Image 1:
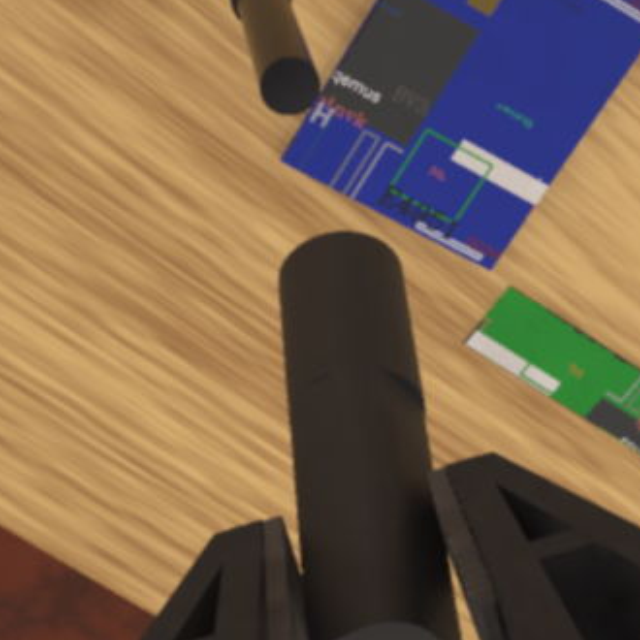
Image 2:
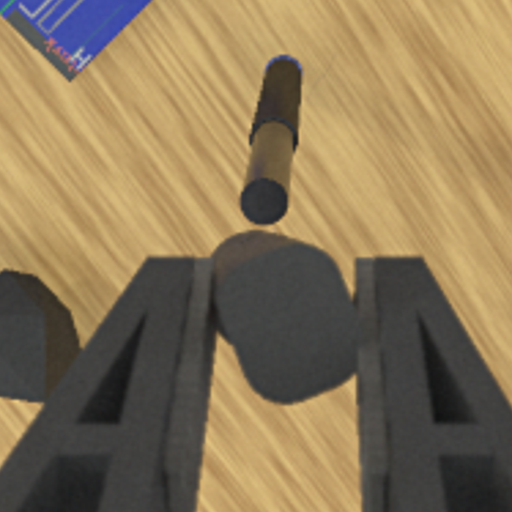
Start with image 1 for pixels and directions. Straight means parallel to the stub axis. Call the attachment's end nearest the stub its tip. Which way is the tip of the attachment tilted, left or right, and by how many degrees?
Right, 7 degrees

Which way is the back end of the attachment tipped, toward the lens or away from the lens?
Away from the lens

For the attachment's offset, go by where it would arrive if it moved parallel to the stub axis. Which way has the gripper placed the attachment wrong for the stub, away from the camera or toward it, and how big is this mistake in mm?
Away from the camera, 4.4 mm.
